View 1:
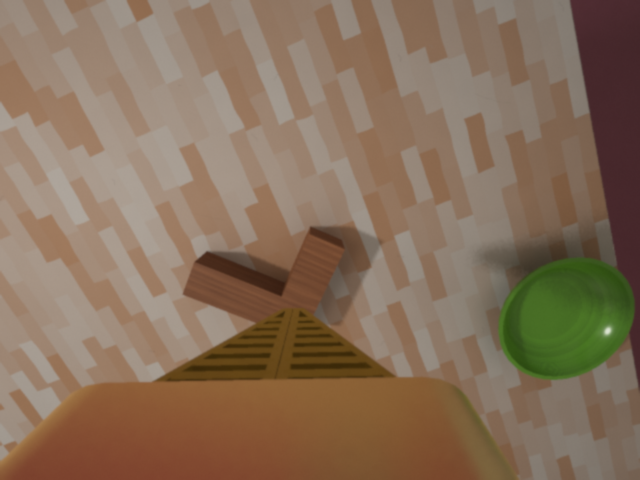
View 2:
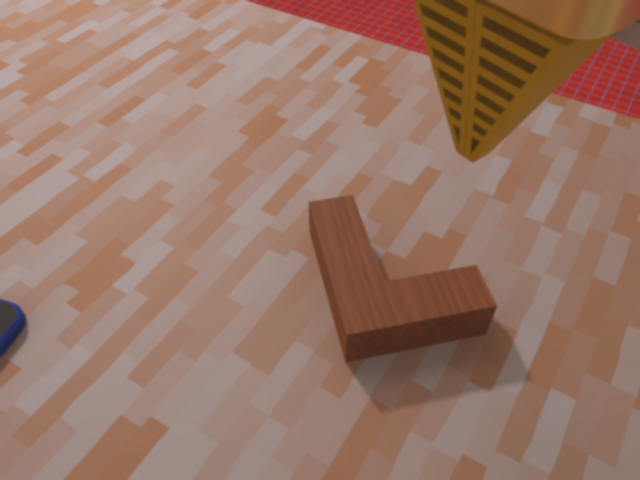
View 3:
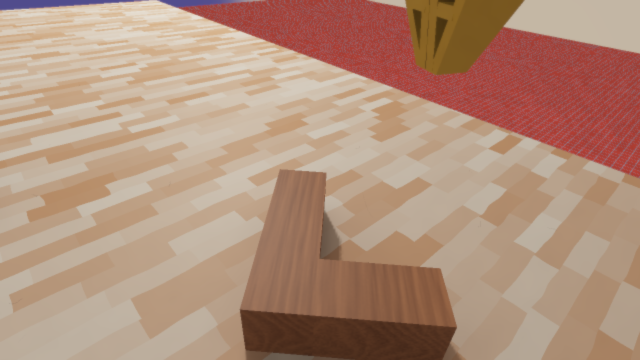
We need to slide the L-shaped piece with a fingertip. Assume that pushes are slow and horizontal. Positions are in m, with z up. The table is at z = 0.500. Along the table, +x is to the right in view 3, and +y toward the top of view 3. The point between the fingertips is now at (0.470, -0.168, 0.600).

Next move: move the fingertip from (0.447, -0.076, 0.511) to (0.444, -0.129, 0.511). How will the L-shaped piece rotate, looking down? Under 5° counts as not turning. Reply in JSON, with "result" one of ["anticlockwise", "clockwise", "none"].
{"result": "none"}
